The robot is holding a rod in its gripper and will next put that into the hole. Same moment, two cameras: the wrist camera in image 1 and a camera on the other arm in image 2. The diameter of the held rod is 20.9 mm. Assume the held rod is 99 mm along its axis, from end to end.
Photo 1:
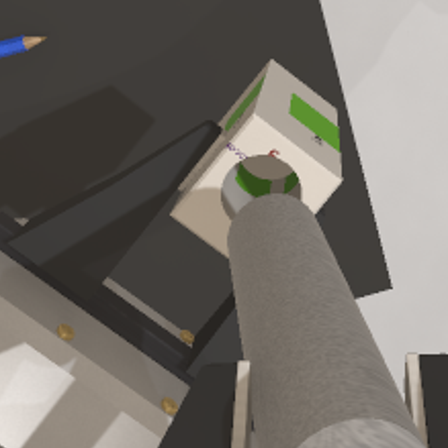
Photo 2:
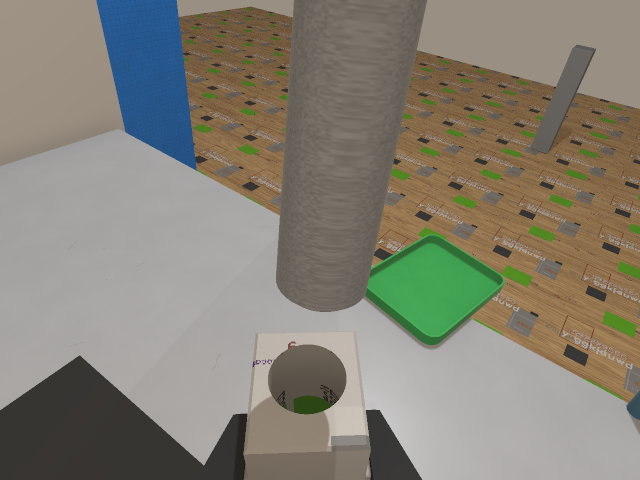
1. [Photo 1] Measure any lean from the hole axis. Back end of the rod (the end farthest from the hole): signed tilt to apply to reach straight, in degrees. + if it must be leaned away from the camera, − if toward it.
3.6°
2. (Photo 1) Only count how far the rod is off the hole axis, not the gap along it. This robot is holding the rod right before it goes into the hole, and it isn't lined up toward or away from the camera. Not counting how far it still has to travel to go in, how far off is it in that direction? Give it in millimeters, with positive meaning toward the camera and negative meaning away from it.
+1 mm
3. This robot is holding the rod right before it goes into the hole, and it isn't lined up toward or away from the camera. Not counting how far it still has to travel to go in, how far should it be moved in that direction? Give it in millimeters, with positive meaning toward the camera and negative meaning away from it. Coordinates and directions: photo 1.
-1 mm
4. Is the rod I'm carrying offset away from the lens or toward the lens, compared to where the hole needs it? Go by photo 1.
It's offset toward the lens.
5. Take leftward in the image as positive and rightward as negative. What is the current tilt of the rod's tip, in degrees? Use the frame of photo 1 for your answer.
8.4°
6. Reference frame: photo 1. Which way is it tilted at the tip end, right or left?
left
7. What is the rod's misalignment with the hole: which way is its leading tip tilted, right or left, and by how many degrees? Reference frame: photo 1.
Left, 8.4 degrees
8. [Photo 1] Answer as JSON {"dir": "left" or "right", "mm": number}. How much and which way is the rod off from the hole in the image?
{"dir": "right", "mm": 5}
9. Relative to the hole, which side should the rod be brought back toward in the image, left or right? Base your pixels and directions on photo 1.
Left
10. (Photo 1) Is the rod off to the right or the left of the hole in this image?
The right
